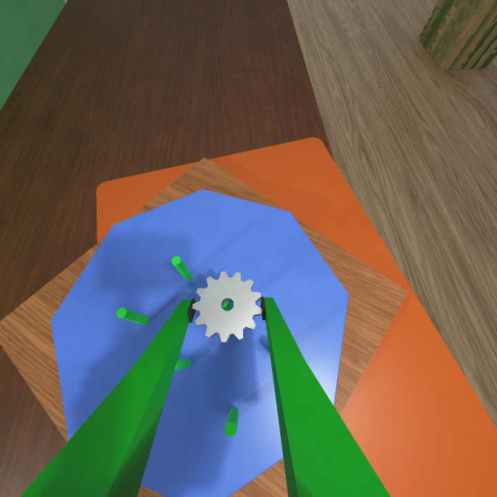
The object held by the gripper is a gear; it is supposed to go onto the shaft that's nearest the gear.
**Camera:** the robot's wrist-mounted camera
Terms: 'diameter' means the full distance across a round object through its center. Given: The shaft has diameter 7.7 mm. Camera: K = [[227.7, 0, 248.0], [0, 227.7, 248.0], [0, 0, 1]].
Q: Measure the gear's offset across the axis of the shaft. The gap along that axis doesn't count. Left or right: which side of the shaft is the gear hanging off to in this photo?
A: right

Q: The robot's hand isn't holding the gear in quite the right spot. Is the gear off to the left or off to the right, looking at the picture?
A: It's off to the right.

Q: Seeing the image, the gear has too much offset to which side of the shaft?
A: The right

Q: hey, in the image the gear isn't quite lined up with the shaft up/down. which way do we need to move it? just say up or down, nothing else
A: up

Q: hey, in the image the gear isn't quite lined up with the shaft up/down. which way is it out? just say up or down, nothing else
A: down

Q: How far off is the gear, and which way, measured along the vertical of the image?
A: 3.4 mm toward the bottom
